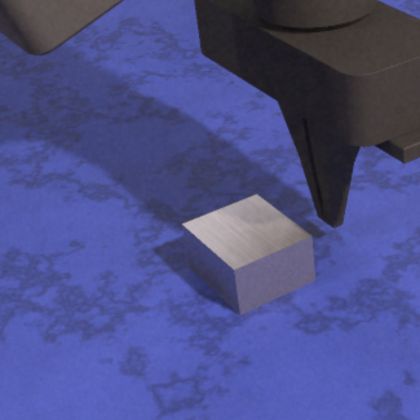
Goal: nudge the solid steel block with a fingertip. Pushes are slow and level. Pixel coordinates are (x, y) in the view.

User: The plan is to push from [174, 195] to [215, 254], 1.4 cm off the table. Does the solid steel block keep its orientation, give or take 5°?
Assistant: No.
